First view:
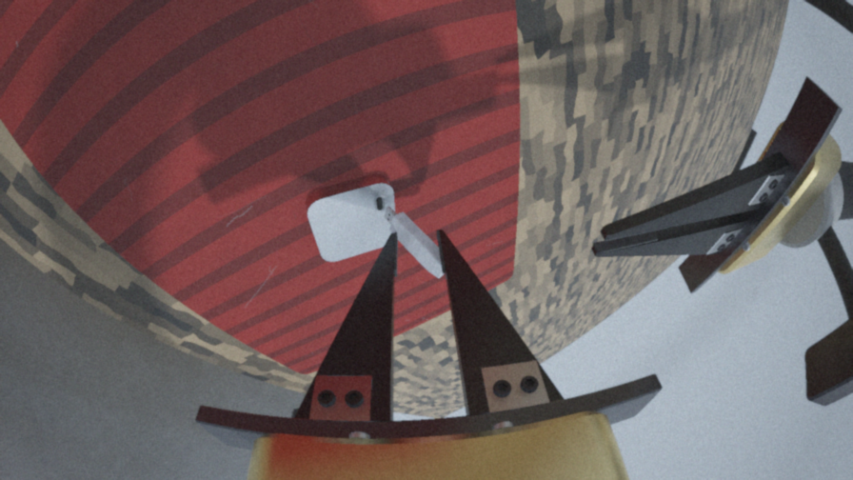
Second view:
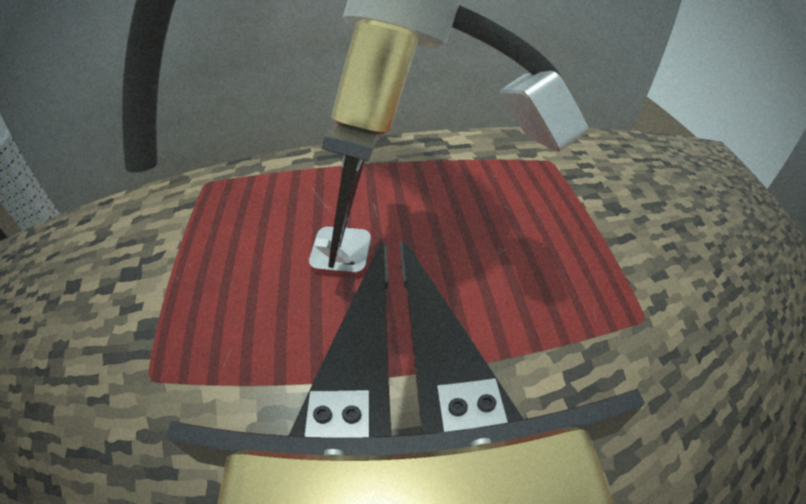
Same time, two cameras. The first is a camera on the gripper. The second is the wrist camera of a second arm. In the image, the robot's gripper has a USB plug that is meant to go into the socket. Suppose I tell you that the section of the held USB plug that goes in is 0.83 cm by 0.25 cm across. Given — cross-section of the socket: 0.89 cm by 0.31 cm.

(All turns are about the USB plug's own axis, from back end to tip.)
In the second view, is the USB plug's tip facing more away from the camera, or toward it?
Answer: Away

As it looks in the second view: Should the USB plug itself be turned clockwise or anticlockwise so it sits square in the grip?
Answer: Anticlockwise

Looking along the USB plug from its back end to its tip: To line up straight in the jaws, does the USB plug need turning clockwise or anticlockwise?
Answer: Anticlockwise

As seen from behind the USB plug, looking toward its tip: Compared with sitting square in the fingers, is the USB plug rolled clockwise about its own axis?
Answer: Yes

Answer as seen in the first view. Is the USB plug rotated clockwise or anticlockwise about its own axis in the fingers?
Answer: Clockwise
